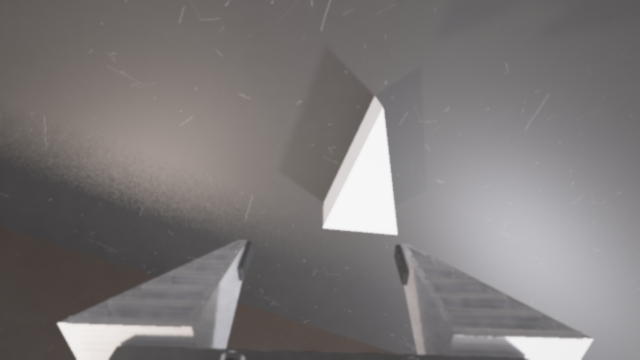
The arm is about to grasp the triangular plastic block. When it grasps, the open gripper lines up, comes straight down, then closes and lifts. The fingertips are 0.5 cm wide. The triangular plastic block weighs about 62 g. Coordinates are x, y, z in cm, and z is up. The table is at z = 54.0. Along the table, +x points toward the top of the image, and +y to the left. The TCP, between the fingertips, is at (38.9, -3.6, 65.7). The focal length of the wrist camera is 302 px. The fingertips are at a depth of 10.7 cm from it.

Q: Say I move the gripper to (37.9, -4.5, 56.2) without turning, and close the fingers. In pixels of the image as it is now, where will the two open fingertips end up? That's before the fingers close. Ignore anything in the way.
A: (299, 165) and (376, 167)

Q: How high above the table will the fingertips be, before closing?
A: 2.2 cm

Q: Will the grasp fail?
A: Yes

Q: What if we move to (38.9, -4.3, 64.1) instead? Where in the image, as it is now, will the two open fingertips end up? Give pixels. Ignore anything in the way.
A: (279, 222) and (404, 225)
